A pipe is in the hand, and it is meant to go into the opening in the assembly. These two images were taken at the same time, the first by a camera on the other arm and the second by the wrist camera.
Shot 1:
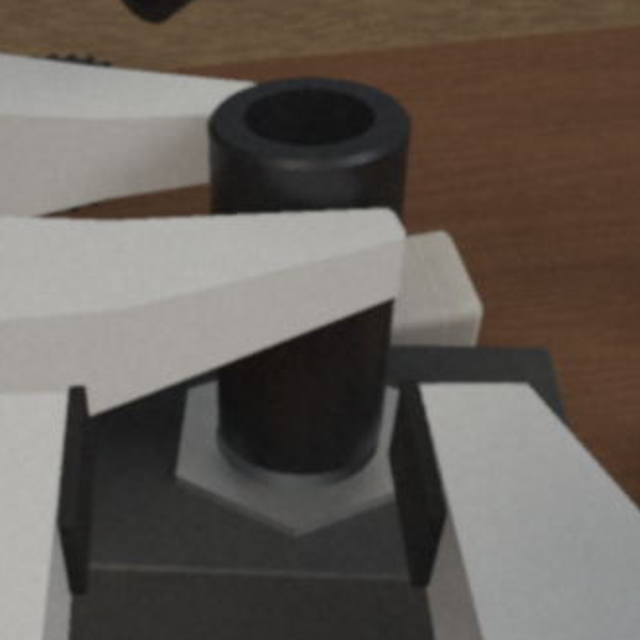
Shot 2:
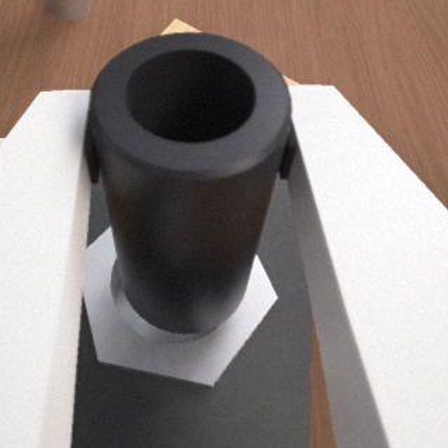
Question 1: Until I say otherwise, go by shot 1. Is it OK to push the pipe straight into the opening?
No. Move the pipe 2.5 mm farther from the camera. Then guide it straight in.
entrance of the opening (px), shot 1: [297, 433]
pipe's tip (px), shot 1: [299, 419]
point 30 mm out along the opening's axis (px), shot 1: [300, 300]
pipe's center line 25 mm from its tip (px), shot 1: [303, 305]
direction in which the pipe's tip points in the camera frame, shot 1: [0.04, 0.74, 0.67]
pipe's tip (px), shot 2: [184, 268]
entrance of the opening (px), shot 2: [173, 277]
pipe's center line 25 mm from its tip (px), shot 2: [186, 212]
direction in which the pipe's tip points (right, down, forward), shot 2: [0.01, 0.67, 0.75]
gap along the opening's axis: 5.6 mm
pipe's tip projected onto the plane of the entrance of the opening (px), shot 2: [184, 278]
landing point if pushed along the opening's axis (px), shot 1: [299, 442]
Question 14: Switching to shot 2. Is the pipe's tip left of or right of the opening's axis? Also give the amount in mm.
2.5 mm right
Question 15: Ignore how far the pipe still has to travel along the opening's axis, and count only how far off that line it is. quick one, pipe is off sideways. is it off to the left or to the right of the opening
to the right
